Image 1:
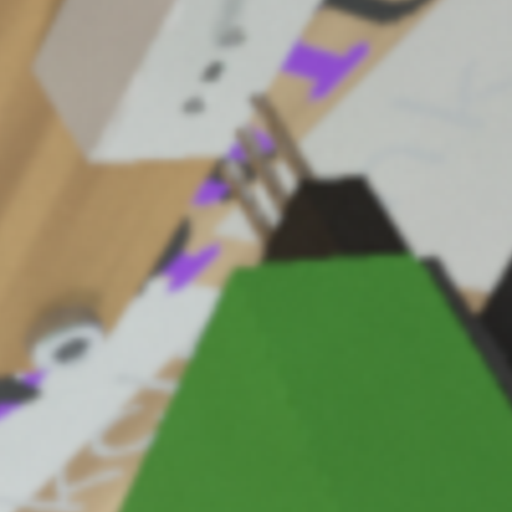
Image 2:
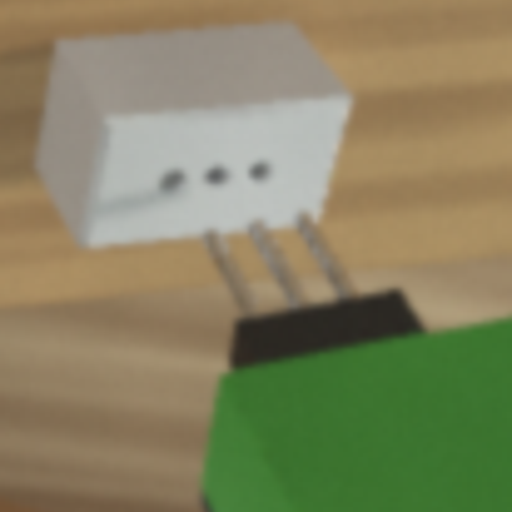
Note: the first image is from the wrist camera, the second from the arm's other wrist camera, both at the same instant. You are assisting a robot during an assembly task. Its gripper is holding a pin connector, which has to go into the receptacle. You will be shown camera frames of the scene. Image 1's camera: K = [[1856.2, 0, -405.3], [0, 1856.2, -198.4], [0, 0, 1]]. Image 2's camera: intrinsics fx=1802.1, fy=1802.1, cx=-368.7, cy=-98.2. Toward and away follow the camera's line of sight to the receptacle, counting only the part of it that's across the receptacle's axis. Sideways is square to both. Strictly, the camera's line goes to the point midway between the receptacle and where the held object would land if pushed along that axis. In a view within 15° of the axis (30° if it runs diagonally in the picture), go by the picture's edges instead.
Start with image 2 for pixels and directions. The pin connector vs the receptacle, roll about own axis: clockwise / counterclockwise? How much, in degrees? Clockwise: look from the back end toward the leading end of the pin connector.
8 degrees counterclockwise
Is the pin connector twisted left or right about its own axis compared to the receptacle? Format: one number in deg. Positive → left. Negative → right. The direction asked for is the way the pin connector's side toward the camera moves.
8
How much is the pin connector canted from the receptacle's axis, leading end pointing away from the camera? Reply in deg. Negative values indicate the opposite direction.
-5
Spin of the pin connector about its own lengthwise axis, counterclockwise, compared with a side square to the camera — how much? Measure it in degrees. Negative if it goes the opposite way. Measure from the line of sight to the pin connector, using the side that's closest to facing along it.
-25
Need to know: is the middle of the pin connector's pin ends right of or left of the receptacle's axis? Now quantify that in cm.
0.03 cm right
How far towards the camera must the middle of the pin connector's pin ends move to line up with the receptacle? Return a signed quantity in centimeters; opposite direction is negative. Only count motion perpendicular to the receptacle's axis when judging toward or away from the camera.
0.06
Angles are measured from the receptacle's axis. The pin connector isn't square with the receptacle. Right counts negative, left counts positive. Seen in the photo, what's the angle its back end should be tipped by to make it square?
-3°
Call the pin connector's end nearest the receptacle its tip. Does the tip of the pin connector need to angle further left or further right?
Further left
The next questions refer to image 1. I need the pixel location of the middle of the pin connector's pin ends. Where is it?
[242, 132]
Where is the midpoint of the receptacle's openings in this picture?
[214, 72]
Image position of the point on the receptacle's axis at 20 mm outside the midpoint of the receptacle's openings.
[440, 390]
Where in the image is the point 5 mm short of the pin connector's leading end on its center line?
[285, 207]
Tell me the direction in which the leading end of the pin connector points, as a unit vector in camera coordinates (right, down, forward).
[-0.15, -0.61, 0.78]
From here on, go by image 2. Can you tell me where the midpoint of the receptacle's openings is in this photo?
[216, 177]
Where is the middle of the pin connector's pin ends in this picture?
[255, 226]
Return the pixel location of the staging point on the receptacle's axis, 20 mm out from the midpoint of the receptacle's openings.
[403, 460]
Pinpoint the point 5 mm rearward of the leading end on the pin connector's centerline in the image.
[297, 299]
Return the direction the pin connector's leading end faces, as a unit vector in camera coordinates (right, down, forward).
[-0.15, -0.61, 0.78]
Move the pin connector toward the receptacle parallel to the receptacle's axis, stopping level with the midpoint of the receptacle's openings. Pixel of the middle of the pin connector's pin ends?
[225, 180]
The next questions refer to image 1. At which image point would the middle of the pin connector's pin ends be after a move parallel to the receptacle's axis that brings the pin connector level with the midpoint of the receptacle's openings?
[206, 79]
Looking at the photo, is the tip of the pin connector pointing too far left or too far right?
It's pointing too far right.
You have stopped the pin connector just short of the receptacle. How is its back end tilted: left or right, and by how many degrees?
Left, 4°
